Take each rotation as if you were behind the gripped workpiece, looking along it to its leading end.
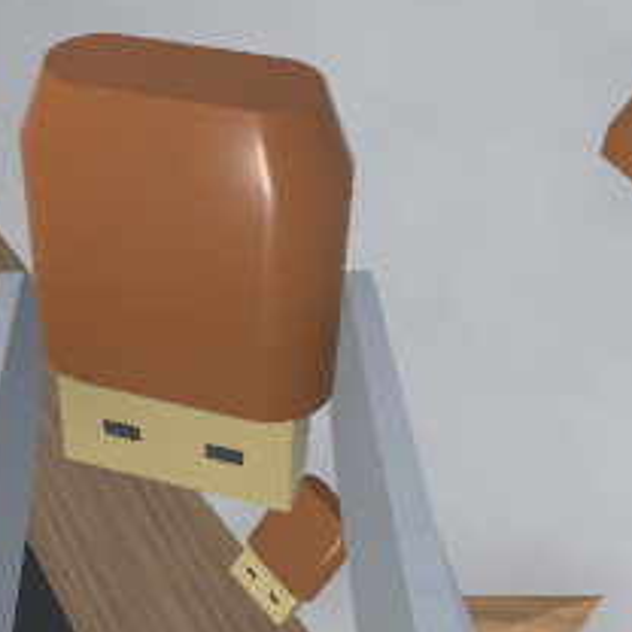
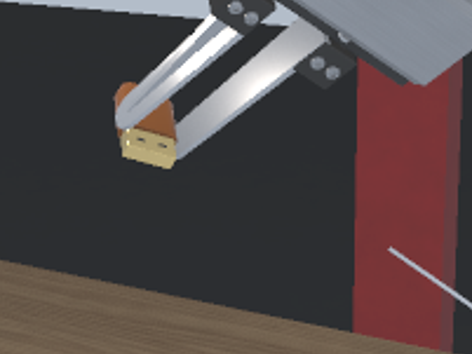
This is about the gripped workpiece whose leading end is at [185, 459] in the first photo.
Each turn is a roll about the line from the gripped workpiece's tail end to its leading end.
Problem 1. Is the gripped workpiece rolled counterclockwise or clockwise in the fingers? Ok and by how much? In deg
18 deg clockwise
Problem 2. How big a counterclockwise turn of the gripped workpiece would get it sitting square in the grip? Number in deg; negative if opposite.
18
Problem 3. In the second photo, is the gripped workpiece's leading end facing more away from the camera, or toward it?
Toward
